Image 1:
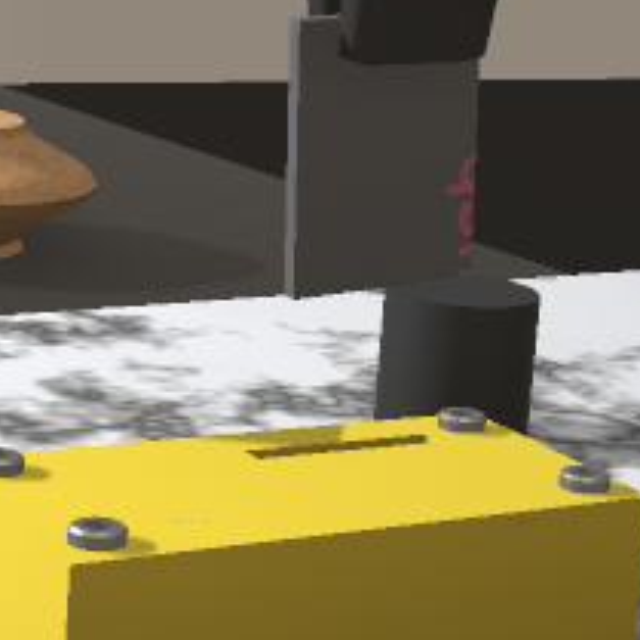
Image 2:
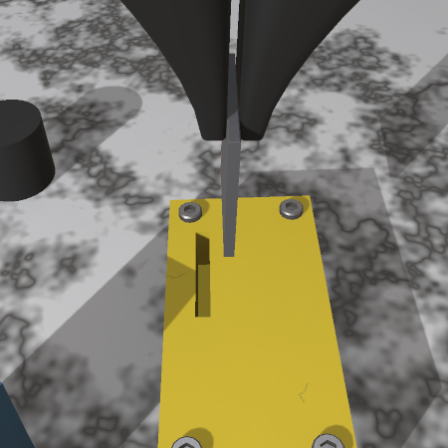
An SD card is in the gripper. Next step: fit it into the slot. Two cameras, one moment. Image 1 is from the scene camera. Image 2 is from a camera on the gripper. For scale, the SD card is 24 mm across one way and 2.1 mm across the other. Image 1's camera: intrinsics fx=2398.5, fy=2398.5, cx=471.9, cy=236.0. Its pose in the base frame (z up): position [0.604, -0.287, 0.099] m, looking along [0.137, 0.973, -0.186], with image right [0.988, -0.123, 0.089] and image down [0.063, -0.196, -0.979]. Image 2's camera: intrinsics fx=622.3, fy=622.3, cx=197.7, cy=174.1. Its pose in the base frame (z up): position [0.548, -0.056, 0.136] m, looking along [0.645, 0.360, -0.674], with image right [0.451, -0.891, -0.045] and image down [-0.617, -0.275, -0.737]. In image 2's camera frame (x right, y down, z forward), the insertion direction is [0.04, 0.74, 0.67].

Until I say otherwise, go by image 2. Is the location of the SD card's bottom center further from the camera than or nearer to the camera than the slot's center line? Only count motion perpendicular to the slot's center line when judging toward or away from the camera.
Nearer
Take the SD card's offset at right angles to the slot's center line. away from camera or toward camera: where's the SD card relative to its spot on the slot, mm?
toward camera, 1 mm
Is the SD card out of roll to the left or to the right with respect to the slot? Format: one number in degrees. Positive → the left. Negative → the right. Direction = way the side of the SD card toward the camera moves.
0.0
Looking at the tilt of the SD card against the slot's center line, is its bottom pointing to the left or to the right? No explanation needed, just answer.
Left
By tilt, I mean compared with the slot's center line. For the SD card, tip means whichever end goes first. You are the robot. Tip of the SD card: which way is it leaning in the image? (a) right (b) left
b
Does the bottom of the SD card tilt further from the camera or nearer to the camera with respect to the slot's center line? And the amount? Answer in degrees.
Further, 4.7°
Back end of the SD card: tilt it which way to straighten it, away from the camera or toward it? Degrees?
Away from the camera, 4.7°
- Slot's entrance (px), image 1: x=344, y=446
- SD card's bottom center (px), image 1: x=379, y=285
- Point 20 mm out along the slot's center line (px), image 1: x=357, y=283
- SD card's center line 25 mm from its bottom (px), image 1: x=386, y=73
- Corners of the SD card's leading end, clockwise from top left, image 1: x=284, y=296, x=460, y=270, x=470, y=275, x=293, y=300
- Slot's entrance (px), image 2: x=202, y=271
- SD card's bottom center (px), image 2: x=227, y=210
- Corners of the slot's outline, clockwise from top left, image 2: x=195, y=232, x=209, y=231, x=210, y=316, x=195, y=317
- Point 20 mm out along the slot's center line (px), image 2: x=199, y=212
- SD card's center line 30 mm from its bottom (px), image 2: x=231, y=102
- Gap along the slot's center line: 21 mm
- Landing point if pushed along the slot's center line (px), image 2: x=228, y=273
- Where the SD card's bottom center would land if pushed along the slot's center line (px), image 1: x=364, y=460
